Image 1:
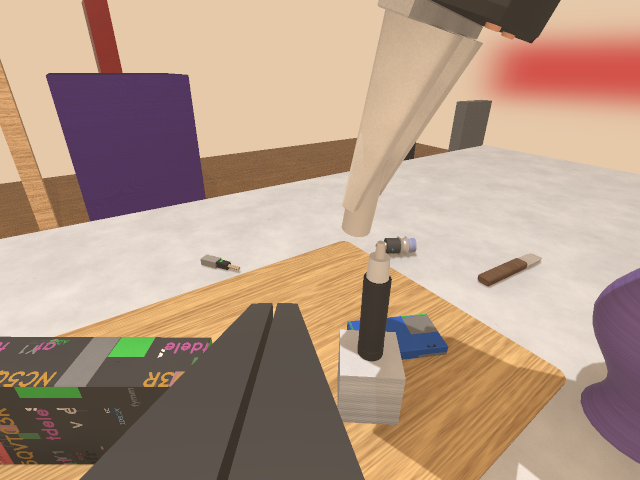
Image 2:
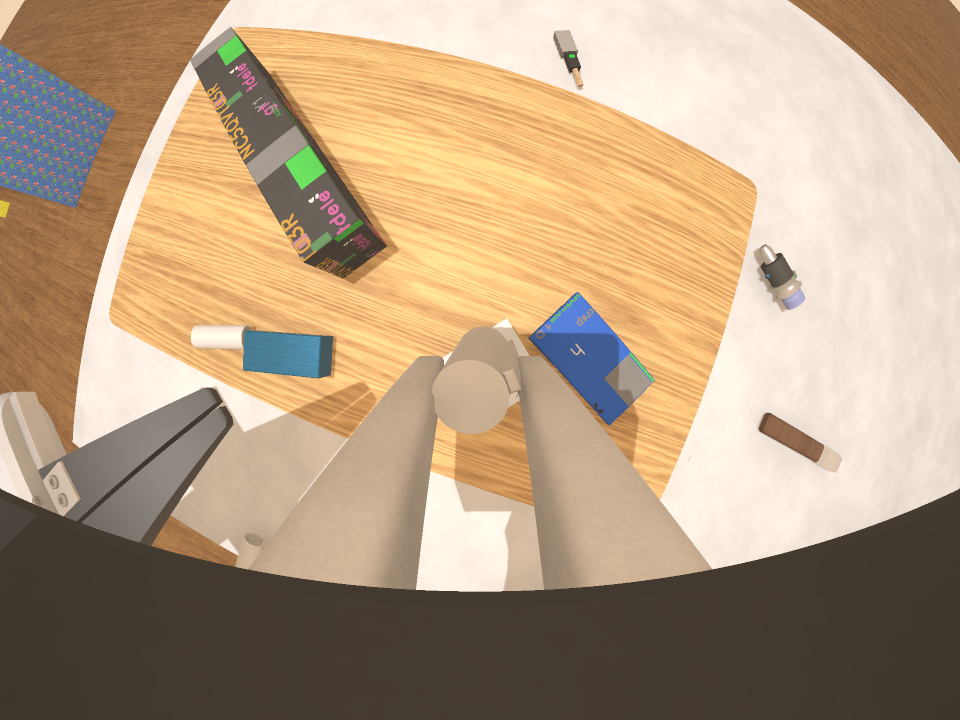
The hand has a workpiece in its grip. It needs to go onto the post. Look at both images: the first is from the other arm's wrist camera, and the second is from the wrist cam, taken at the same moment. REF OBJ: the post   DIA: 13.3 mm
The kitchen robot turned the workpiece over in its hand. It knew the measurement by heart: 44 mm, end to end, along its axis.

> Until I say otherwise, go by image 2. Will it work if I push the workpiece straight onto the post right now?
Not yet. Swing the workpiece's tail end 4° to the right and 10° toward the top of the picture, pivoting on its leading end. Shift the workpiece 6 mm to the right and 13 mm toward the bottom of the picture. Then push it straight on.
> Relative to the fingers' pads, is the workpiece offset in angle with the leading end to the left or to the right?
Right
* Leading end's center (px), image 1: [355, 228]
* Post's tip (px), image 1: [381, 242]
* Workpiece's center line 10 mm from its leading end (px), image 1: [359, 213]
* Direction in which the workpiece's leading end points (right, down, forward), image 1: [-0.11, 0.82, 0.56]
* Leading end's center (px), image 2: [483, 352]
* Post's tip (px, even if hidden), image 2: [502, 392]
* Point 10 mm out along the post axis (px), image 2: [504, 397]
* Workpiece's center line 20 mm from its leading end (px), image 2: [478, 369]
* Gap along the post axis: 7 mm
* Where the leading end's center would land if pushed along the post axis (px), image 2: [483, 351]
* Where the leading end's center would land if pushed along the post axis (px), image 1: [355, 240]
